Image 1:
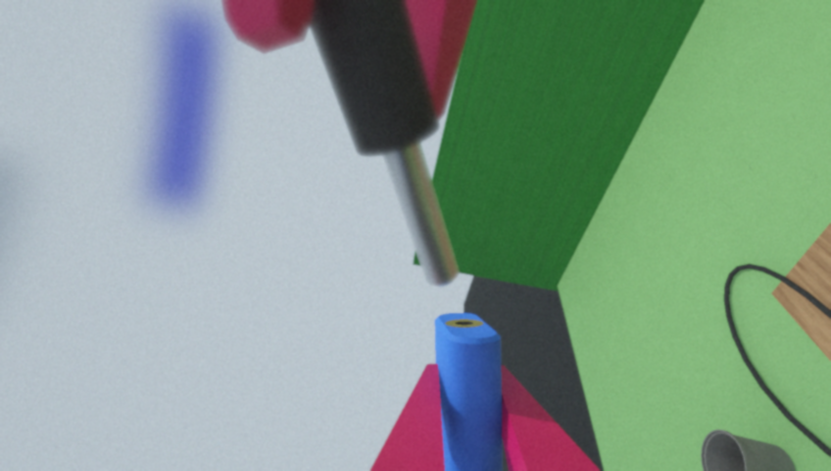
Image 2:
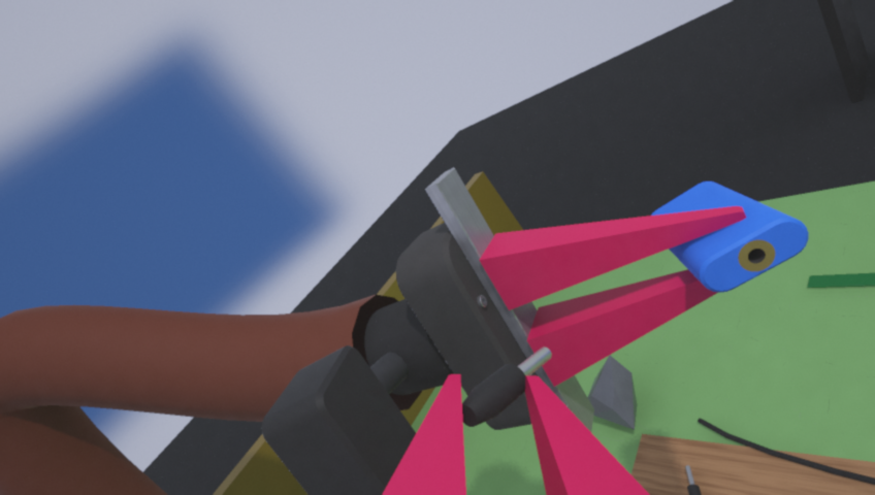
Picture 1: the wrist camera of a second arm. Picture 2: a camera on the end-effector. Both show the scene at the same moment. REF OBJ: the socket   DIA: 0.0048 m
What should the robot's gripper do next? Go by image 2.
Swing the grasped plug's back end 32 degrees right, pivoting on its tip. Shift the grasped plug 61 mm right and 27 mm up in the image. Then slide it straight in.
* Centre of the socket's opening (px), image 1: (464, 323)
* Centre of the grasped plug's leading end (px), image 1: (443, 278)
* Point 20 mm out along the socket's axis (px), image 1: (462, 247)
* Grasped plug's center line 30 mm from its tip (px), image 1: (356, 8)
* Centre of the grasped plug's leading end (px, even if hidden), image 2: (546, 352)
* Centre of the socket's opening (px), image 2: (756, 255)
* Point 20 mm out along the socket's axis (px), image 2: (792, 280)
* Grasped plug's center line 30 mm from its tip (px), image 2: (488, 399)
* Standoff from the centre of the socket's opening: 20 mm
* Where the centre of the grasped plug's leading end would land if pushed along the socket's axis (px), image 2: (543, 322)
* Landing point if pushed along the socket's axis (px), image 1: (446, 445)
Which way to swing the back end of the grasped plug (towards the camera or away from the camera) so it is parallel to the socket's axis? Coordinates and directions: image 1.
Away
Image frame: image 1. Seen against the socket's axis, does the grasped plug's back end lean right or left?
Left
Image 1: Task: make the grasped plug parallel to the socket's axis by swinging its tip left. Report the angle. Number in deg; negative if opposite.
13
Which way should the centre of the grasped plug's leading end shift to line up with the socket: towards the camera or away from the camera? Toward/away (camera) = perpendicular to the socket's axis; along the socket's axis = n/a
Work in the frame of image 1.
Away
